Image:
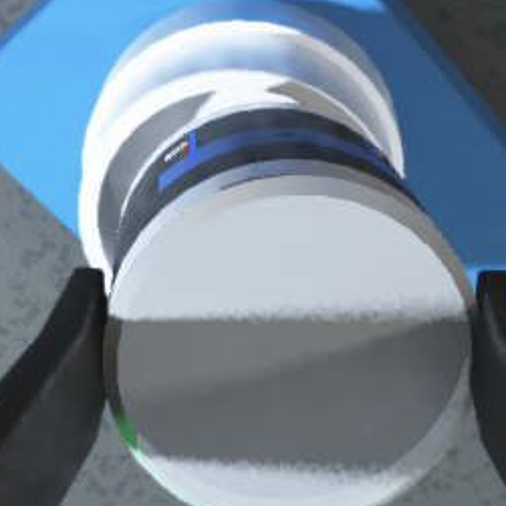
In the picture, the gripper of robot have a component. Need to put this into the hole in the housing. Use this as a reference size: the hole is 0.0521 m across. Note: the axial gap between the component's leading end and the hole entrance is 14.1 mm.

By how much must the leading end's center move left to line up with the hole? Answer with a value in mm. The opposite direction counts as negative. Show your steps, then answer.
Leading end at [266, 247], hole at [239, 225]
Gap along the axis ≈ 14.1 mm
Pushed straight in, it lands at [268, 210]
Its miss has a component of 28.2 px right
Scale that way ≈ 5.51 px/mm
Offset = 28.2 / 5.51 = 5.1 mm
Answer: +5.1
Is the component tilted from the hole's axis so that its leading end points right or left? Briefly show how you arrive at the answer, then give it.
Leading end at [266, 247]
50 mm back along its center line: [294, 359]
If it were straight, that would be at [259, 418]
The difference has a component of 29.6 px right
At about 7.38 px/mm, that's 29.6 / 7.38 = 4.0 mm
Its rear end leans asin(4.0 / 50) = 5° that way, so its leading end points left
Answer: left
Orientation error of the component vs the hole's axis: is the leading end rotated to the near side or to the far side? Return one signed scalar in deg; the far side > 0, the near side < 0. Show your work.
Leading end at [266, 247]
50 mm back along its center line: [294, 359]
If it were straight, that would be at [259, 418]
The difference has a component of 56.7 px to the near side
At about 6.1 px/mm, that's 56.7 / 6.1 = 9.3 mm
Its rear end leans asin(9.3 / 50) = 11° that way, so its leading end points to the far side
Answer: +11
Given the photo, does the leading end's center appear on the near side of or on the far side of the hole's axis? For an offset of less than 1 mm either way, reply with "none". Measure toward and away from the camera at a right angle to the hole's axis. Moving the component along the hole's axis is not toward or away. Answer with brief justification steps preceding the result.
Leading end at [266, 247], hole at [239, 225]
Gap along the axis ≈ 14.1 mm
Pushed straight in, it lands at [268, 210]
Its miss has a component of 16.5 px to the near side
Scale that way ≈ 4.96 px/mm
Offset = 16.5 / 4.96 = 3.3 mm
Answer: near side
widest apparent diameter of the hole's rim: 285 px
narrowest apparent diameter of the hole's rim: 255 px
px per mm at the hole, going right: 5.5
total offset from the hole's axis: 6.1 mm
